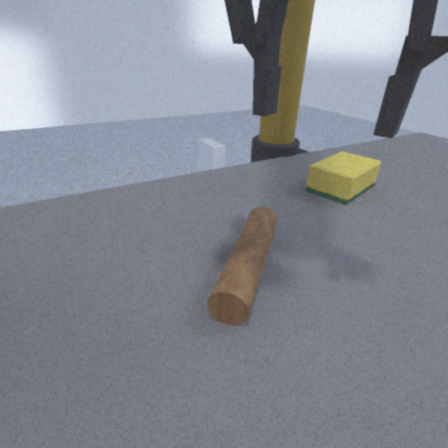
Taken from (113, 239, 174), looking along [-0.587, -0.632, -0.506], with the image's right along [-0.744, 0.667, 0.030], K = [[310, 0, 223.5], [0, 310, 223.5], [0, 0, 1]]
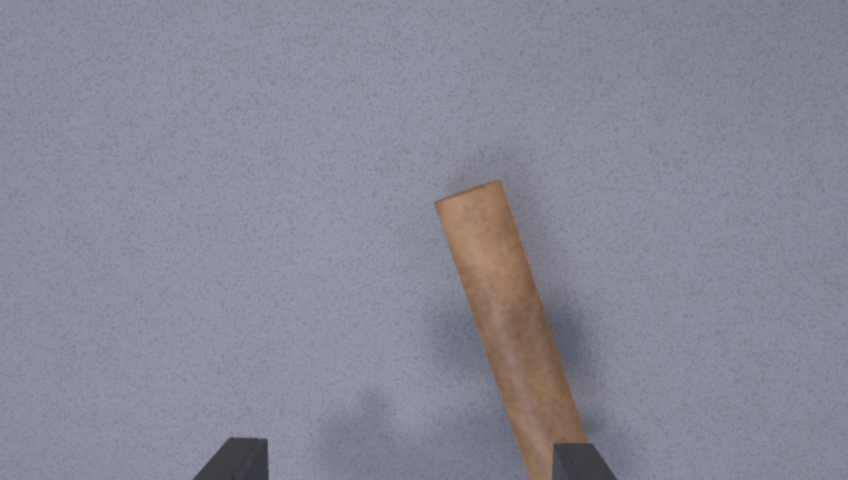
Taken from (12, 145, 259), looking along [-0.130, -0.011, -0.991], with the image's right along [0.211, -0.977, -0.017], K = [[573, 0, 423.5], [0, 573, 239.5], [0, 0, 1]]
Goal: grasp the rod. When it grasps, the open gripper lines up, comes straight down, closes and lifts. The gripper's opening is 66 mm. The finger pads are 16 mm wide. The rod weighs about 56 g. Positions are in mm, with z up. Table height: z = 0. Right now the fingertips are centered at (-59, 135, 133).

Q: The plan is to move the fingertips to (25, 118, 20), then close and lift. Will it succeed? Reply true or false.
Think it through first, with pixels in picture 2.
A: Open fingertips: (425, 146) and (585, 147)
Their height above the table: 20 mm
Way in: clear.
Between the pads: nothing. They close 6 mm to the side of it.
Answer: false
